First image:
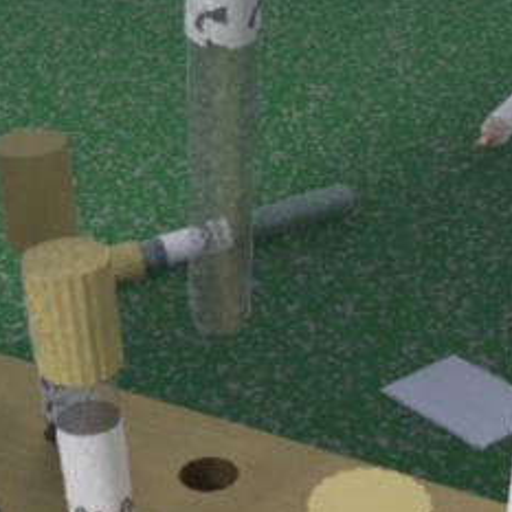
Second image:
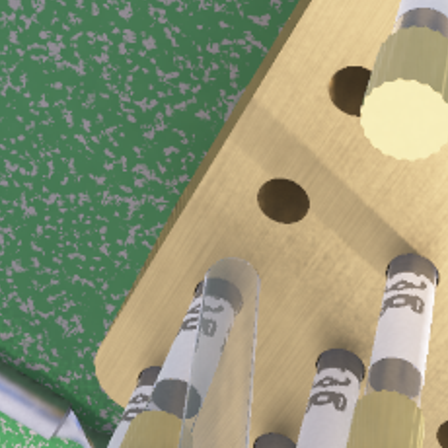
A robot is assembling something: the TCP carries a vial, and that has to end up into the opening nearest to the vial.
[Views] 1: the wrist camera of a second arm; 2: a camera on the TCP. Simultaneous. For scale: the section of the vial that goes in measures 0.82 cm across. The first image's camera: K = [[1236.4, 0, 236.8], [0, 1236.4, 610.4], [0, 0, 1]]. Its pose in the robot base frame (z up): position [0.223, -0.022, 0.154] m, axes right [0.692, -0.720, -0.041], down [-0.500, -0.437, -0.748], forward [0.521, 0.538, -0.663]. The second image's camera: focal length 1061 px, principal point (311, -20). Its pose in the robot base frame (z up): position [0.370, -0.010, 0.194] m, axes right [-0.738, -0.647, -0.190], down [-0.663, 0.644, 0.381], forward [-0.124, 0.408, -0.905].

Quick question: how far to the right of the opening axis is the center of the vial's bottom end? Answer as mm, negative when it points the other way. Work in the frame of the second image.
-3
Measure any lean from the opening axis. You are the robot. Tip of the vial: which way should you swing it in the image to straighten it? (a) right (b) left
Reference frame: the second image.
a
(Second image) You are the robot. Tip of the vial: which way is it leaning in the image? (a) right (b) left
b
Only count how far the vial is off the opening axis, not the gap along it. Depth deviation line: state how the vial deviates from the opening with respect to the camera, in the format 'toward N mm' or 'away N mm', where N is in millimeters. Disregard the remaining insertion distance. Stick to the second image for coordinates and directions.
toward 2 mm
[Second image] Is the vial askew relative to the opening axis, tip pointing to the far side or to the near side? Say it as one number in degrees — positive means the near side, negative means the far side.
-7
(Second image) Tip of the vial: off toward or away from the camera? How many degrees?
Away, 7°
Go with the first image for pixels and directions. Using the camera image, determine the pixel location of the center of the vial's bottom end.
(220, 317)
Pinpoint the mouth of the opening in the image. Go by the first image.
(208, 474)
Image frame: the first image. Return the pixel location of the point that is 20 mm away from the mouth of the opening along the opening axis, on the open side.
(200, 355)
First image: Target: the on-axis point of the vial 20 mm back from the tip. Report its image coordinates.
(221, 189)
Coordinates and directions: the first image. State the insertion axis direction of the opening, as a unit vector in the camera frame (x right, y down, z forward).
[0.04, 0.75, 0.66]
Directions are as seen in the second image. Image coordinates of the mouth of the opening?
(283, 201)
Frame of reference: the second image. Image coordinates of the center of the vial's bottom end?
(232, 278)
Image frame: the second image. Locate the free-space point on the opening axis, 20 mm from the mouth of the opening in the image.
(255, 276)
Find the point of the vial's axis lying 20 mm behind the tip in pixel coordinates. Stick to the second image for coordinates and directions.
(222, 370)
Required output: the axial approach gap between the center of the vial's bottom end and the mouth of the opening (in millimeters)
25
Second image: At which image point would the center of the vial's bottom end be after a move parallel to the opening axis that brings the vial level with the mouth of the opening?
(270, 185)
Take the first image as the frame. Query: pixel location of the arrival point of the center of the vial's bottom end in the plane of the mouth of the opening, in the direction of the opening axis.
(228, 465)
